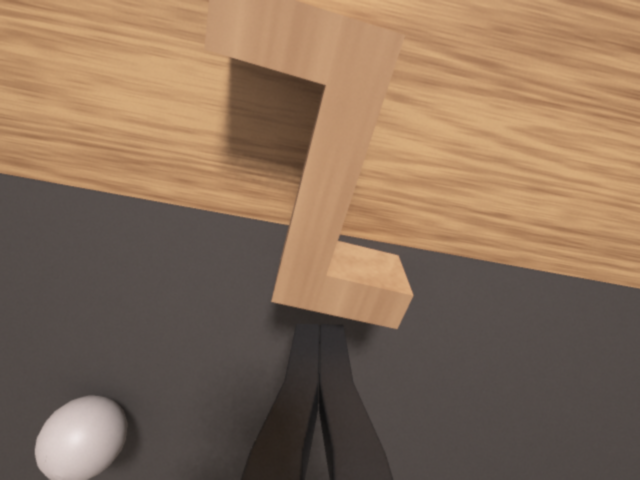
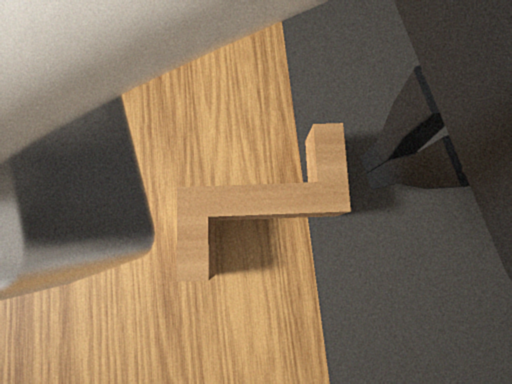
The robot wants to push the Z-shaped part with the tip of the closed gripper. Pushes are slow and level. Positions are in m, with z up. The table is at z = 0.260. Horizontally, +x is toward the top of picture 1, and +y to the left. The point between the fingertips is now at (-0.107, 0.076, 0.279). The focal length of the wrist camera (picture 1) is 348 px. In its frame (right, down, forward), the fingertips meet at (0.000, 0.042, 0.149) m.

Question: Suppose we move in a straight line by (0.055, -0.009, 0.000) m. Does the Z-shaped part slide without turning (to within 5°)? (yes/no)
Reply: no
